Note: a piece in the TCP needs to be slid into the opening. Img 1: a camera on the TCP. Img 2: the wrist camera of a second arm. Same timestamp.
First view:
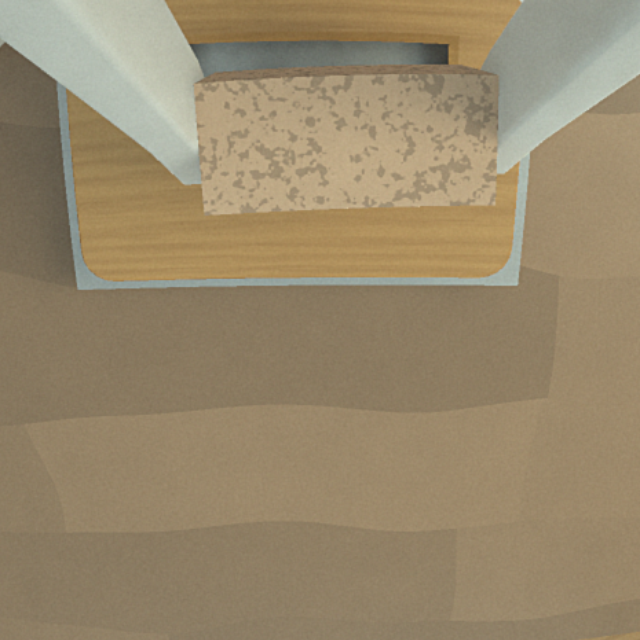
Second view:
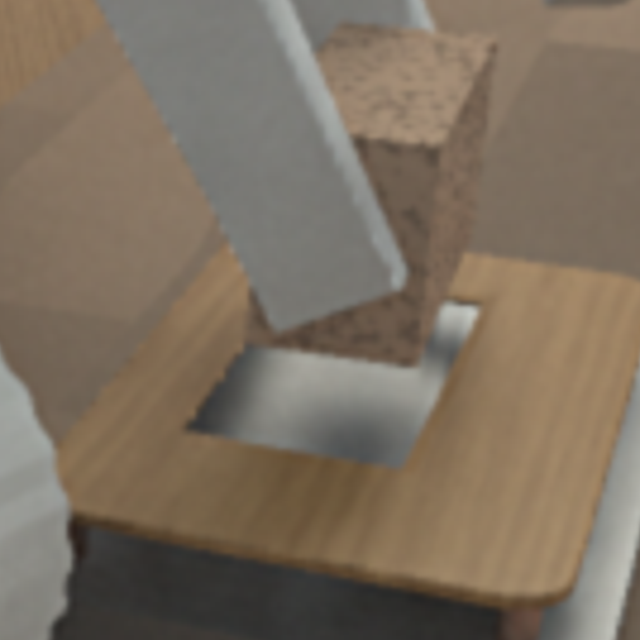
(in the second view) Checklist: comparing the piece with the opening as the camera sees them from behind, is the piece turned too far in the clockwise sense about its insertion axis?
No
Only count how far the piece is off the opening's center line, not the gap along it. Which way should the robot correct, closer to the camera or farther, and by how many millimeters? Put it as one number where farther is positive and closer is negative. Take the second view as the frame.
-4.4 mm
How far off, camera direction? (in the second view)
4.4 mm too far from the camera.
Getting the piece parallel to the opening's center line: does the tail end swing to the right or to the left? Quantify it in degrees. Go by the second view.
0°
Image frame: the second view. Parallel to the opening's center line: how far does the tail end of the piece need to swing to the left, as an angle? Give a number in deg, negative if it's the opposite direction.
0
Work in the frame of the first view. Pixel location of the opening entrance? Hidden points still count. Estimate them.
(316,108)
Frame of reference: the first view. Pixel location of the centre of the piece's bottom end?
(341,120)
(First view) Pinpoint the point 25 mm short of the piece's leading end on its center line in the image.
(348,138)
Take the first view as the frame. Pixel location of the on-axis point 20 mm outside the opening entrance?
(318,119)
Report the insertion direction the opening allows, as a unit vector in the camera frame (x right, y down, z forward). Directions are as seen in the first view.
[-0.03, -0.45, 0.89]
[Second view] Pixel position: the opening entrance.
(342,357)
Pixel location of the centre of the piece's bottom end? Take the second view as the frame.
(366,285)
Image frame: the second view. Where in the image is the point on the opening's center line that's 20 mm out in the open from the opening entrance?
(354,221)
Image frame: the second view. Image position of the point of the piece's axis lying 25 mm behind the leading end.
(383,108)
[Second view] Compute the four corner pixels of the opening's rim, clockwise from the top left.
(293,270), (483,298), (402,463), (181,424)
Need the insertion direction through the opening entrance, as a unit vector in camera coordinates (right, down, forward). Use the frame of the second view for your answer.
[0.00, 0.86, 0.51]
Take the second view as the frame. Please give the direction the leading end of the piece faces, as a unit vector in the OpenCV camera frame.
[0.00, 0.86, 0.51]
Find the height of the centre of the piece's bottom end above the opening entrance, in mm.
9.1 mm
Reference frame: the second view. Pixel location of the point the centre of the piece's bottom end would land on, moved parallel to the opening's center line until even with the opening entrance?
(360,345)
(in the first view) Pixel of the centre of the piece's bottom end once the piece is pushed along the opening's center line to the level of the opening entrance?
(339,114)
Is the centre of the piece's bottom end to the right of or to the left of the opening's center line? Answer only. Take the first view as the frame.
Right
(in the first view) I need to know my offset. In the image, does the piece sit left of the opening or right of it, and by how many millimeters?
Right of it, 4.7 mm
